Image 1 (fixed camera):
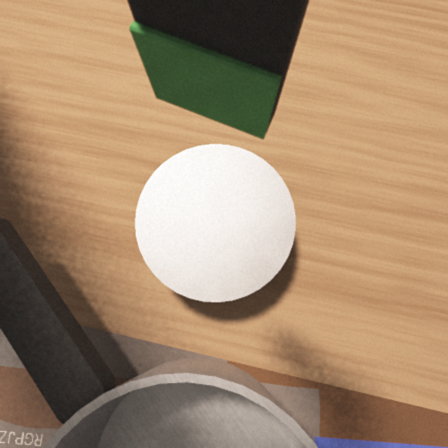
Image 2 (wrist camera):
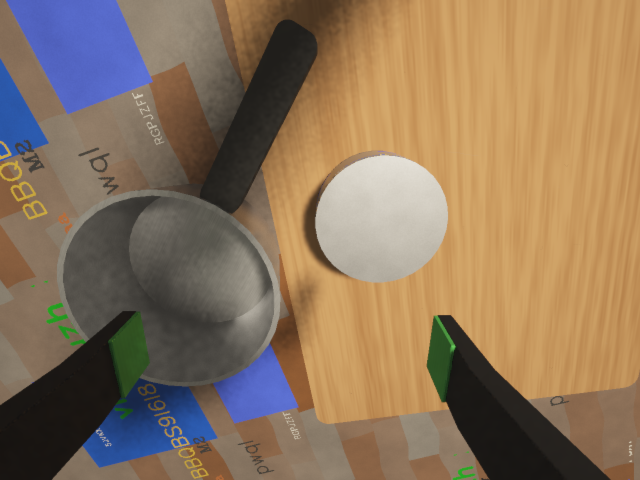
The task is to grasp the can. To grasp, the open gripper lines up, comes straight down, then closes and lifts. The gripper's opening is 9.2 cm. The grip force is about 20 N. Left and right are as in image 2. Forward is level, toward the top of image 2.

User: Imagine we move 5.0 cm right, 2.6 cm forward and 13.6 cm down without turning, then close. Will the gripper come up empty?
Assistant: No.
